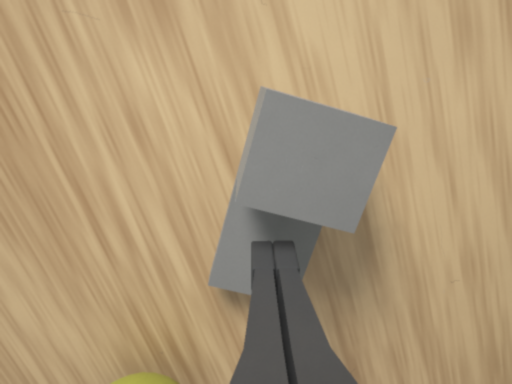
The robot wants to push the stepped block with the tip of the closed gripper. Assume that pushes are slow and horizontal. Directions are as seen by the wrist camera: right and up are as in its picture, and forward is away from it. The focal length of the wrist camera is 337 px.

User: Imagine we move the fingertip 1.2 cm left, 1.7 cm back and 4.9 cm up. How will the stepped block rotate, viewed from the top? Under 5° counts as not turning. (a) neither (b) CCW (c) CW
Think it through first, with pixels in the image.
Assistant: The push goes from (271, 258) to (242, 135).
In the image, it goes mostly up.
The center of mass is at (290, 180). Projected to the push's height, it's at (294, 189).
The push's line passes left of the center of mass.
Pushing up, left of the center of mass, turns it clockwise.
Answer: c
